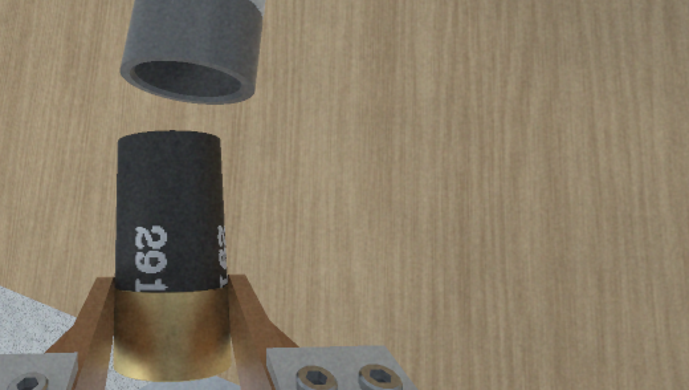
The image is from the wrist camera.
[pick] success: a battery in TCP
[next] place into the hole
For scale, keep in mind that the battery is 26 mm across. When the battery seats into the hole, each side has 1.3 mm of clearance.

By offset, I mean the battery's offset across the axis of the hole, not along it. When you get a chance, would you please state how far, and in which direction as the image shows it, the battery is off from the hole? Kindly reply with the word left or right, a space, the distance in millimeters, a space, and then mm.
left 2.1 mm
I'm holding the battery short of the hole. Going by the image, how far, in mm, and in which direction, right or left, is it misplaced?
2.1 mm, left
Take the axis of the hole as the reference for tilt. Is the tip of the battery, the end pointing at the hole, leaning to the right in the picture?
No
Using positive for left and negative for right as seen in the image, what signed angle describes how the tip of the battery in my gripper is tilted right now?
10°
